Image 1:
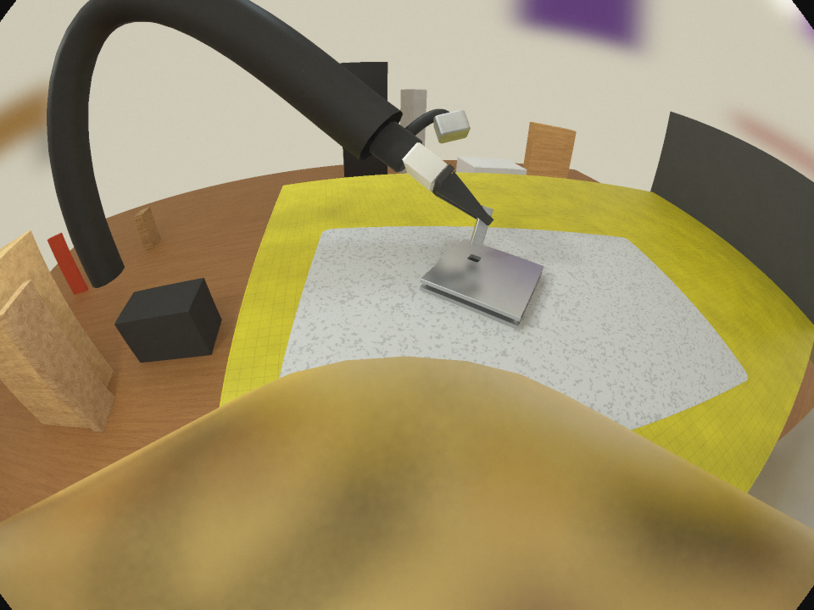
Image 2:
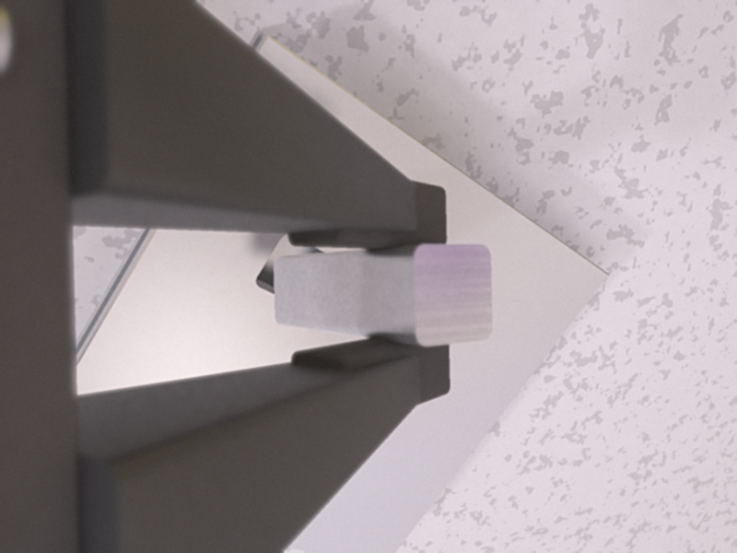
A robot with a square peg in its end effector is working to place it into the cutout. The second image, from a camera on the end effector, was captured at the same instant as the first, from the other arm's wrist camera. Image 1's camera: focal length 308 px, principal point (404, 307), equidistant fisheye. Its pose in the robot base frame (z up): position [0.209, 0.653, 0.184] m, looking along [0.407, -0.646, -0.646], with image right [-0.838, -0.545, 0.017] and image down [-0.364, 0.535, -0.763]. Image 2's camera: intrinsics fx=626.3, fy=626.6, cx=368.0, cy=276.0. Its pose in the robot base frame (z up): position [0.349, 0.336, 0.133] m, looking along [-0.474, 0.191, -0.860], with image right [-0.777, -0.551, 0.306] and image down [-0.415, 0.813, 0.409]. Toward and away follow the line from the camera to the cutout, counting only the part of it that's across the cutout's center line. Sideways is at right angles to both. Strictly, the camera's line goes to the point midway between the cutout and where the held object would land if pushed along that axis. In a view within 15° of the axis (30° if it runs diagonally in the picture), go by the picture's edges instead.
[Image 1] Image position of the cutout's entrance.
(474, 258)
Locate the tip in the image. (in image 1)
(475, 246)
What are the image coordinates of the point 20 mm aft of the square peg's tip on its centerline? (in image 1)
(480, 228)
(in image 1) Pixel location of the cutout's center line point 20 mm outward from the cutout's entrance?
(477, 242)
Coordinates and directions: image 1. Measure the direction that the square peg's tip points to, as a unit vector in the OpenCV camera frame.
[-0.27, 0.92, 0.28]
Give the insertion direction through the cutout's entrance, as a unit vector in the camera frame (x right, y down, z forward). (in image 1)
[-0.02, 0.76, 0.65]
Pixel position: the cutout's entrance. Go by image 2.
(295, 271)
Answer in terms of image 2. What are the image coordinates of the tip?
(305, 289)
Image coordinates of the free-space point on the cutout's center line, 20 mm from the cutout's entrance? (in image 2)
(317, 315)
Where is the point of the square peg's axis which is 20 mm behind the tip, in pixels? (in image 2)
(359, 291)
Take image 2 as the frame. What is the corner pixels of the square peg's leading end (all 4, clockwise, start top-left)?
(273, 256), (334, 255), (336, 321), (275, 326)
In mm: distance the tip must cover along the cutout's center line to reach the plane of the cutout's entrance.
13.9 mm
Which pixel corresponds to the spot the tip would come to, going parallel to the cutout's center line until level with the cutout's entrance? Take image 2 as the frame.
(291, 261)
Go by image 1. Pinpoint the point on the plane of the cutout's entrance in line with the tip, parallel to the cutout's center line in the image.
(473, 257)
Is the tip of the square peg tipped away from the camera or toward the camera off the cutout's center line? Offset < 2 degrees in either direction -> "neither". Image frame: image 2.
Away
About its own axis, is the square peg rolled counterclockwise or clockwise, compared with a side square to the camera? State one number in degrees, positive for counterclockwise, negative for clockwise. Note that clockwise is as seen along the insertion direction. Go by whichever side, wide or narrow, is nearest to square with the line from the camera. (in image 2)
+3
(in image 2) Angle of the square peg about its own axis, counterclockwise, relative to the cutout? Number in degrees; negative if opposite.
+26
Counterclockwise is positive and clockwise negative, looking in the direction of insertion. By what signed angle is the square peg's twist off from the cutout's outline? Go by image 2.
+26°
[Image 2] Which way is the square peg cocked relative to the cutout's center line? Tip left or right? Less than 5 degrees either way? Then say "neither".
Left
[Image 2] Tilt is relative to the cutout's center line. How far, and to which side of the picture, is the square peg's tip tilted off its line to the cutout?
23° to the left
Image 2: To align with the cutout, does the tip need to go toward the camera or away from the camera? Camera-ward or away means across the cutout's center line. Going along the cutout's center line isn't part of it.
Away
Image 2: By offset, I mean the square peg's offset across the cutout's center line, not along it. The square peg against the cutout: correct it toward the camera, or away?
away
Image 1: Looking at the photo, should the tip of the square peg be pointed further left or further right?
It should be pointed further right.
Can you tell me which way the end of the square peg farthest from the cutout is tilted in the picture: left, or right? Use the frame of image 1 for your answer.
Right
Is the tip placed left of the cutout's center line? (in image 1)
Yes
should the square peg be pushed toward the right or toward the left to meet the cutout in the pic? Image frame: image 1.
toward the right
